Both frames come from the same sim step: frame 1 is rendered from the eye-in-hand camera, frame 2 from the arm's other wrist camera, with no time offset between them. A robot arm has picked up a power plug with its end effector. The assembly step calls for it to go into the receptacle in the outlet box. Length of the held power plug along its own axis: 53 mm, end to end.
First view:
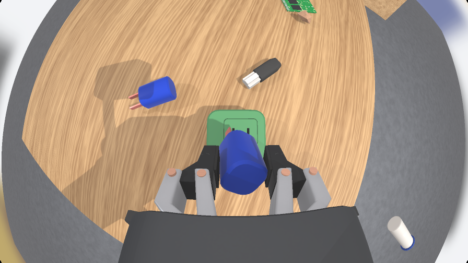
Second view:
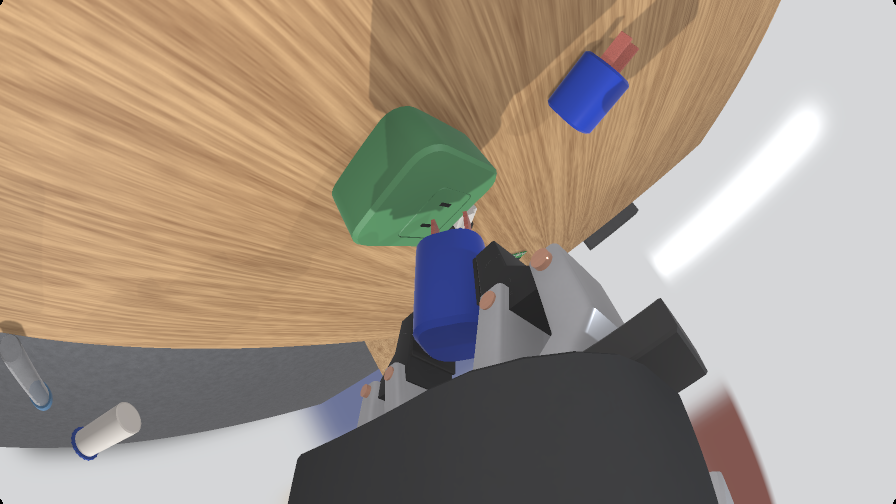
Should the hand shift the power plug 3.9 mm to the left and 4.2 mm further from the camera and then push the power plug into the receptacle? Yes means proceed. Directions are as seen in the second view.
No. Tilt the power plug's back end 20° to the right and 29° further from the camera, pivoting on its tip. Turn it 30° anticlockwise, as seen from its back end. Then make that move, and slide it straight in.
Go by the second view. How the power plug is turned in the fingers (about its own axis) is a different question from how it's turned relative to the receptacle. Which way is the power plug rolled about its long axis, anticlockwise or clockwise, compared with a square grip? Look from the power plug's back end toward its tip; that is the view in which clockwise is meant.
Clockwise
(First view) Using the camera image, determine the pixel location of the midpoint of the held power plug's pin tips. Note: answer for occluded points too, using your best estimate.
(234, 133)
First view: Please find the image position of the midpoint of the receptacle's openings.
(240, 131)
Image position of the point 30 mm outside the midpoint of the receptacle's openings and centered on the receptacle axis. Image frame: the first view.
(242, 127)
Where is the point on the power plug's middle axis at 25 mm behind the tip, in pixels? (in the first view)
(238, 151)
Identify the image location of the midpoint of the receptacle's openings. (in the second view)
(435, 215)
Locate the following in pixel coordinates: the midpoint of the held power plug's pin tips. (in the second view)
(450, 220)
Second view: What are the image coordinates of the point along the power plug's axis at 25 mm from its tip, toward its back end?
(454, 268)
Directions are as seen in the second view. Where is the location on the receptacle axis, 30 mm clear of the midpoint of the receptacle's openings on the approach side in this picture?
(474, 274)
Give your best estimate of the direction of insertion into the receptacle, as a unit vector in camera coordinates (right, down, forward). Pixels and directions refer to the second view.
[-0.51, -0.79, 0.35]
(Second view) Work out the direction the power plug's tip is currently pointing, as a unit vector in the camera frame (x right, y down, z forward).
[-0.04, -0.71, 0.70]
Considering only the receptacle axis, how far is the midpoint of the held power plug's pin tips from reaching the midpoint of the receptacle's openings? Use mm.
7.8 mm
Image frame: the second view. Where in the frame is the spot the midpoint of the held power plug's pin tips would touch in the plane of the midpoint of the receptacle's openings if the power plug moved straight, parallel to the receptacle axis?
(440, 206)
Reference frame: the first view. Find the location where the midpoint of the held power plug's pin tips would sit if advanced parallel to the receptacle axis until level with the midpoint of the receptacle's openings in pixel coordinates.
(234, 134)
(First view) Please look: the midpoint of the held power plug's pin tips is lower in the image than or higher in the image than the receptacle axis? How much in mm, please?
2.1 mm lower
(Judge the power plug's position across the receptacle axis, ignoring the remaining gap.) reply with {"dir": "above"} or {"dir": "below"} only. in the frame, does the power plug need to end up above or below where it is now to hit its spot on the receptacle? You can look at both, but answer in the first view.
{"dir": "above"}
